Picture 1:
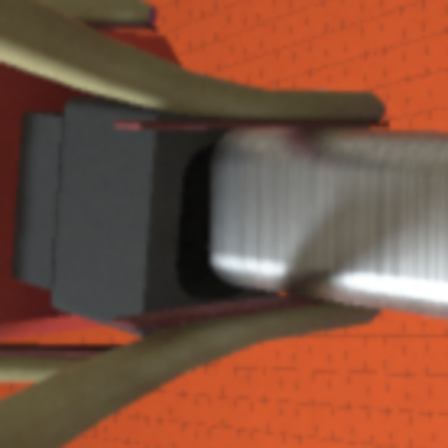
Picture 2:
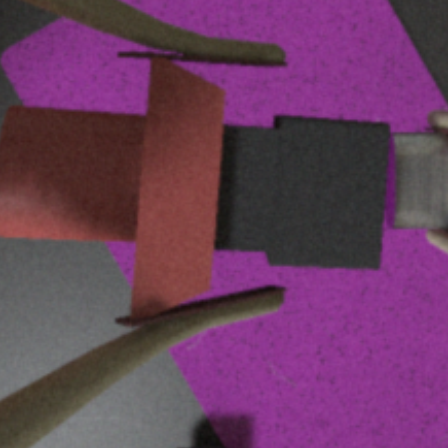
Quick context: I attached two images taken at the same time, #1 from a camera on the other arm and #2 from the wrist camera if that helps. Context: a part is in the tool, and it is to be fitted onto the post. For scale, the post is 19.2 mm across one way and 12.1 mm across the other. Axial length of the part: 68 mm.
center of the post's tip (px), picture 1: (253, 205)
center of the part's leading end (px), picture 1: (221, 221)
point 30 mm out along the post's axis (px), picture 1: (123, 193)
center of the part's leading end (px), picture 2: (375, 191)
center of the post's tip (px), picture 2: (389, 180)
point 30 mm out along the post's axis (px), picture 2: (237, 181)
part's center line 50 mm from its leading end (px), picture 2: (109, 176)
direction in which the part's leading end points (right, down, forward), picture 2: [0.98, 0.08, 0.19]
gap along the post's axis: 3 mm
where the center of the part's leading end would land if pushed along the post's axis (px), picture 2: (391, 191)
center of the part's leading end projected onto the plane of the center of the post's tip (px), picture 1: (238, 222)
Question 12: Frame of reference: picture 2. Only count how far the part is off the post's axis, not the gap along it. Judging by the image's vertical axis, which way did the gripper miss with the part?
Down
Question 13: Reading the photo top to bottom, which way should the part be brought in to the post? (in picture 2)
Toward the top
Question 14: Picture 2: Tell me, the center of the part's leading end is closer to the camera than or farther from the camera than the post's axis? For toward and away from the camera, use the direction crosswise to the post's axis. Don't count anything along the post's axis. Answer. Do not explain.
closer
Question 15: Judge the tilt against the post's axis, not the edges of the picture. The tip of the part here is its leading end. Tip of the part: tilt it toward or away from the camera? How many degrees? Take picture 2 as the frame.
Toward, 2°
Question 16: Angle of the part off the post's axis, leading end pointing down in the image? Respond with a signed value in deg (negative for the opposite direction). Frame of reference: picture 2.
4
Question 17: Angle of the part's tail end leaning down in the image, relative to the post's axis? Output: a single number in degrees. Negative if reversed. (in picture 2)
-4
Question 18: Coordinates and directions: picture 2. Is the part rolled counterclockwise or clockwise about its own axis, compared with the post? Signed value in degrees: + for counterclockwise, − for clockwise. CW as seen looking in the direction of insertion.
1
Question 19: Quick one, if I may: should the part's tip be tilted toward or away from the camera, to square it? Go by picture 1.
Toward
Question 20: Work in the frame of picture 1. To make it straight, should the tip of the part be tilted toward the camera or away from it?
The tip should be tilted 2° toward the camera.
